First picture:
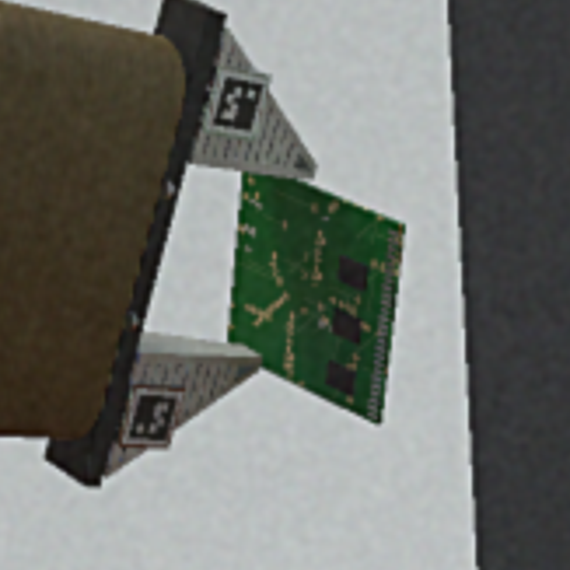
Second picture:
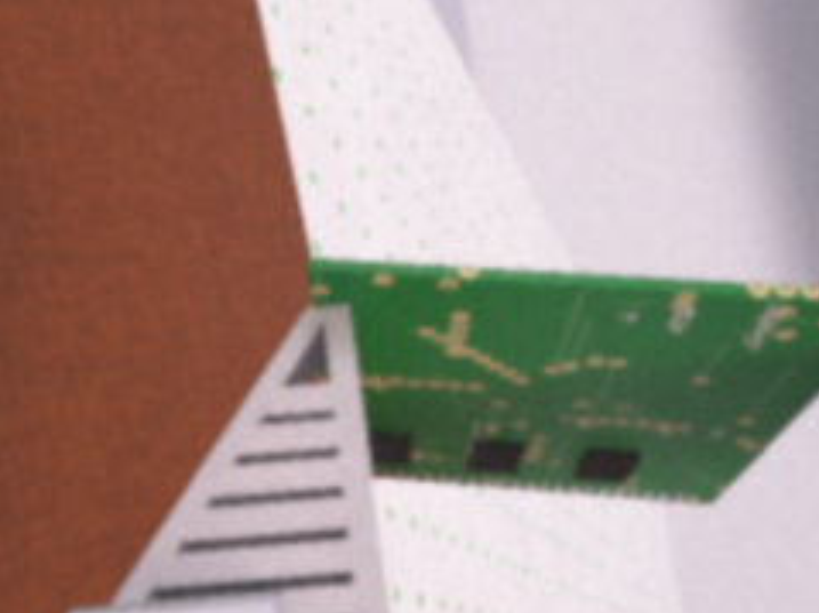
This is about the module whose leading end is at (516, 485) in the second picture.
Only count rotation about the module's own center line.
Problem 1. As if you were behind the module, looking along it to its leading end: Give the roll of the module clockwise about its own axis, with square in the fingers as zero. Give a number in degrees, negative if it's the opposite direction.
10
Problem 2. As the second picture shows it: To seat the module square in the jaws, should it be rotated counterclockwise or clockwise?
counterclockwise
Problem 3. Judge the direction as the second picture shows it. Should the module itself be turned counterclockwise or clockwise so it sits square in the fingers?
counterclockwise
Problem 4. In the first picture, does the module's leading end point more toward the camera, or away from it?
toward
